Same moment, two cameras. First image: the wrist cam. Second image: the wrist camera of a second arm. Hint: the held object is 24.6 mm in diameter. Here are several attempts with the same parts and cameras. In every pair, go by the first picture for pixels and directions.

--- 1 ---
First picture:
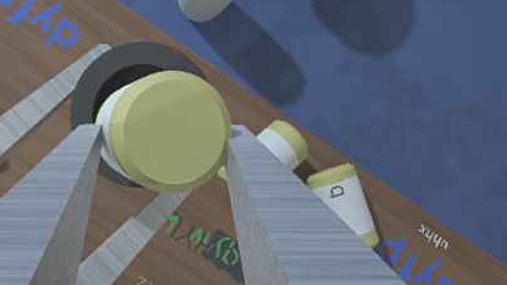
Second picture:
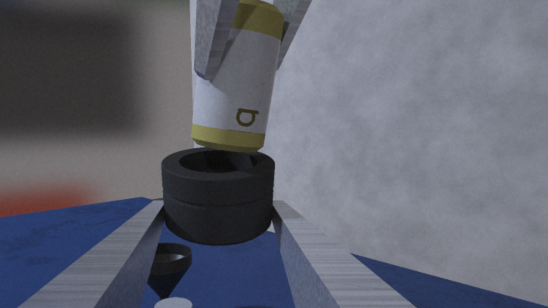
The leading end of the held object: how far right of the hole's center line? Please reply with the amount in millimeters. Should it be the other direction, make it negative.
0
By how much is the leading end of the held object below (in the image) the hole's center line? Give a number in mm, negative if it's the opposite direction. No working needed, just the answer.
4
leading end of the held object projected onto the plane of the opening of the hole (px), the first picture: [141, 131]
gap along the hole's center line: 6 mm

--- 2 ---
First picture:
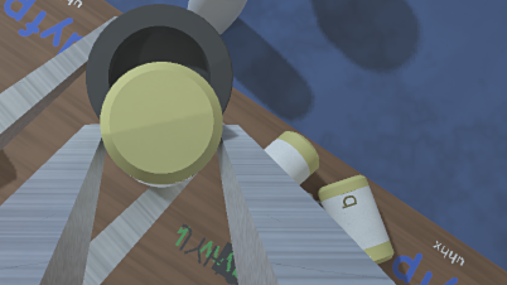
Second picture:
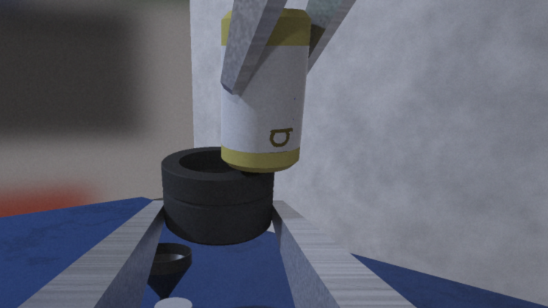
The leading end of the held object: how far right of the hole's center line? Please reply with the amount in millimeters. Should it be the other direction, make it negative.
1
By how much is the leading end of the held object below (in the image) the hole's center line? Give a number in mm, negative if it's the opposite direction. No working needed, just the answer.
18
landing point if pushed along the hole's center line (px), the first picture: [161, 141]
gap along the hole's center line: 3 mm
